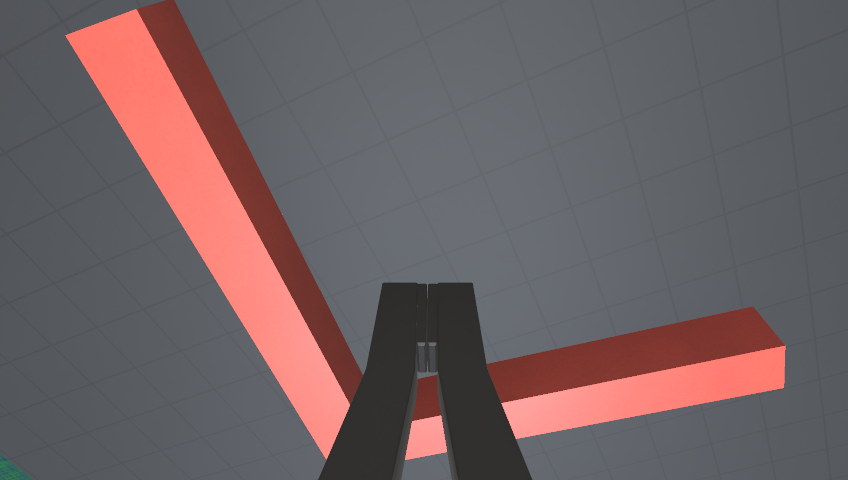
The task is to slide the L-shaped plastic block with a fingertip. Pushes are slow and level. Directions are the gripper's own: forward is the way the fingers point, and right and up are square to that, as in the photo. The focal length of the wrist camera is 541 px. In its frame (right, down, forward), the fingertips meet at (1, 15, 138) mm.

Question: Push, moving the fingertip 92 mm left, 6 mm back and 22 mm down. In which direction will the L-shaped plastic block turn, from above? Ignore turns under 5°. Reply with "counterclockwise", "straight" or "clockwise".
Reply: counterclockwise

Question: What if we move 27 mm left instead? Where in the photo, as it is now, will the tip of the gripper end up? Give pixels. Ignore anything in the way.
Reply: (321, 298)

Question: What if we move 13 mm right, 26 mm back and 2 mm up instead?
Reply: (484, 388)

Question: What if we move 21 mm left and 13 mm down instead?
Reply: (350, 327)
